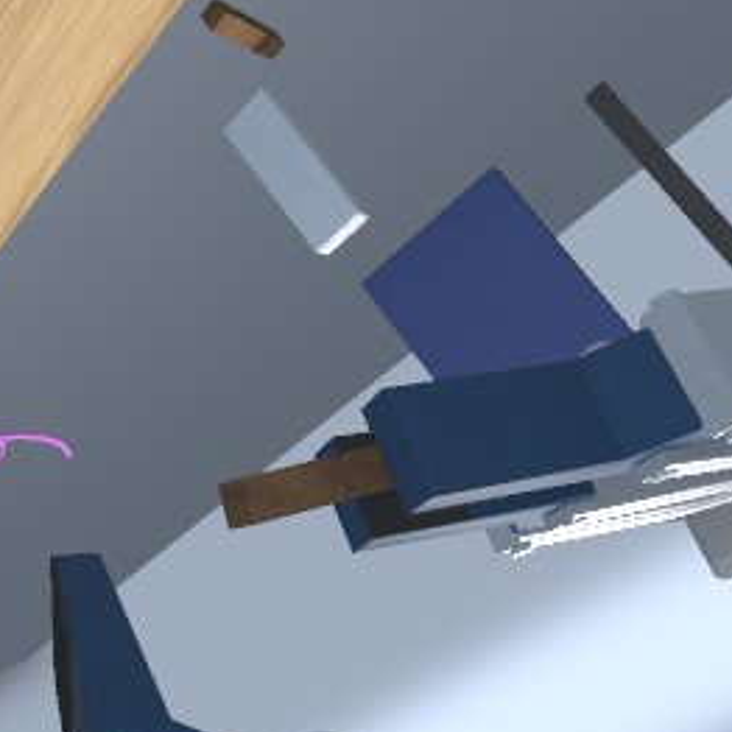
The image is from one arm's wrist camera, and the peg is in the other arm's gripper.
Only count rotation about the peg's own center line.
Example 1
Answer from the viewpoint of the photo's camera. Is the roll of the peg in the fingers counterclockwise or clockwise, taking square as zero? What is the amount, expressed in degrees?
clockwise, 18°
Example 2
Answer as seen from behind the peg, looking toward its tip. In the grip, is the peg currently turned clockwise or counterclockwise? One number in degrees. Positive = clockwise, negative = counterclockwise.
-18
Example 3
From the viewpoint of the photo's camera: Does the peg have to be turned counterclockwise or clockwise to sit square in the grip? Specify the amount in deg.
counterclockwise, 18°
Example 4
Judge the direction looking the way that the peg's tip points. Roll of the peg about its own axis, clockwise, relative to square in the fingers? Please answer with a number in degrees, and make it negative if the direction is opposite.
-18
